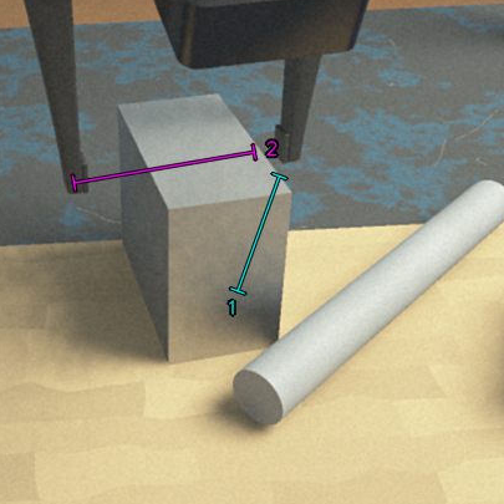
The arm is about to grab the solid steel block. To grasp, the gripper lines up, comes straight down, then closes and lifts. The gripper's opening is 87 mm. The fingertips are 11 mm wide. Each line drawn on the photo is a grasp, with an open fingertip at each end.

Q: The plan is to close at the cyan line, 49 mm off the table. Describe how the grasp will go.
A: It slips out as the fingers close.
